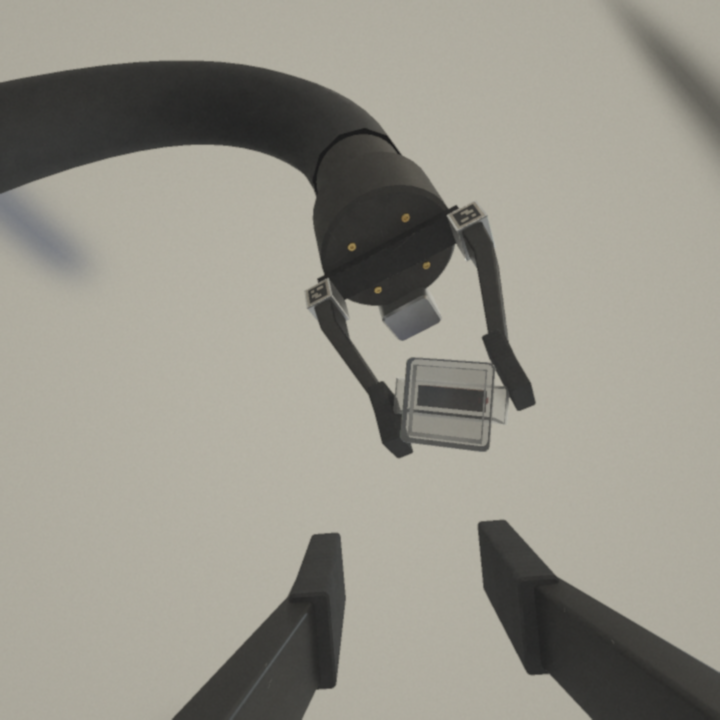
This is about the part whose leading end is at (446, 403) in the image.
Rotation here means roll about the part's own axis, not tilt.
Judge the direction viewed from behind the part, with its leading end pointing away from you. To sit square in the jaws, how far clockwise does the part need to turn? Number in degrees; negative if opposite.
28

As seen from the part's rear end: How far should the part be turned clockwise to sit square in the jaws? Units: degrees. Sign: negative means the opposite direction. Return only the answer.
28

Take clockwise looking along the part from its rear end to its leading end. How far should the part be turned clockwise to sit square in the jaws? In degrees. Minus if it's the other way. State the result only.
28

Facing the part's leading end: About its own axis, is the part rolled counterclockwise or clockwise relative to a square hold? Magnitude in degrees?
clockwise, 28 degrees

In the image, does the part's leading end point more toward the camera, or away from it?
toward
